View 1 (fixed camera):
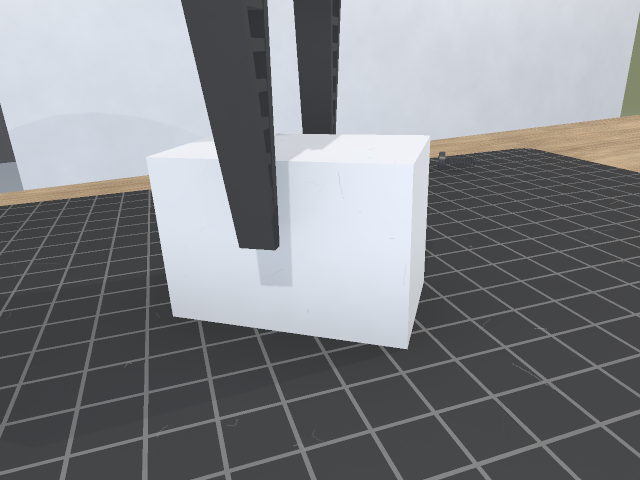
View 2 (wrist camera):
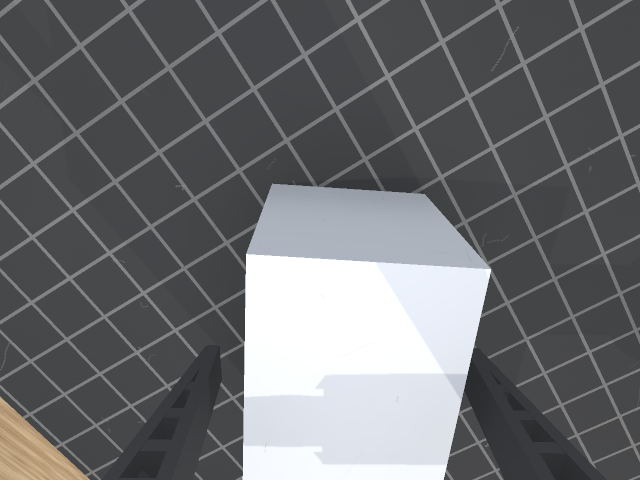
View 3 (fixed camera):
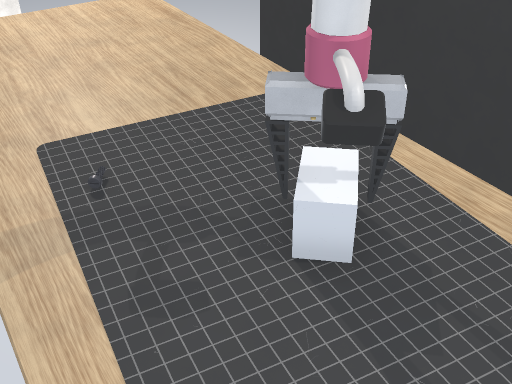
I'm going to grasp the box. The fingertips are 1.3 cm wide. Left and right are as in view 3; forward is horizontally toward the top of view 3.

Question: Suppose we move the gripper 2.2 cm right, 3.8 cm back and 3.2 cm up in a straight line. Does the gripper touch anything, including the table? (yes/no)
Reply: yes
